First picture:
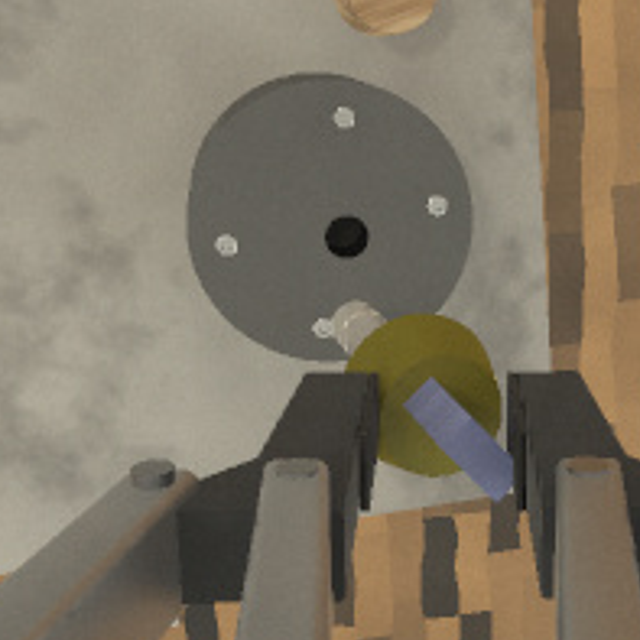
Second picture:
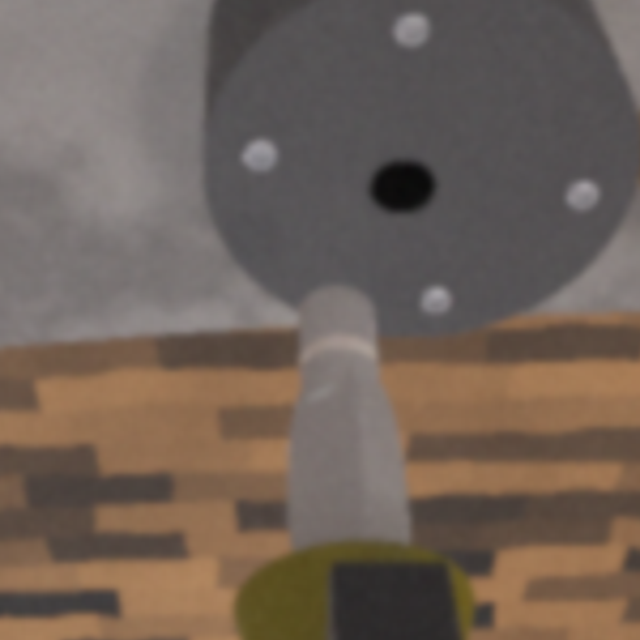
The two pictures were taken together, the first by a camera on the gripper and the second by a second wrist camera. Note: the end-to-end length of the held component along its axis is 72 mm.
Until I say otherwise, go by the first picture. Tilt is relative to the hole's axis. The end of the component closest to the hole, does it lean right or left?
It leans left.

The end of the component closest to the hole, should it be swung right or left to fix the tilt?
It should be swung right.

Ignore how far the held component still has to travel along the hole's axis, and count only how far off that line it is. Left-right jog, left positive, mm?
-2.5 mm

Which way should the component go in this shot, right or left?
It should go right.

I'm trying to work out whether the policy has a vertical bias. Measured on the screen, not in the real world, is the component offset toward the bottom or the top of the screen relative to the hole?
Bottom

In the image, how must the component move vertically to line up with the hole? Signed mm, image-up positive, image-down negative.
+10.9 mm

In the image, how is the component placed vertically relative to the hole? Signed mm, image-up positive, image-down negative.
-10.9 mm
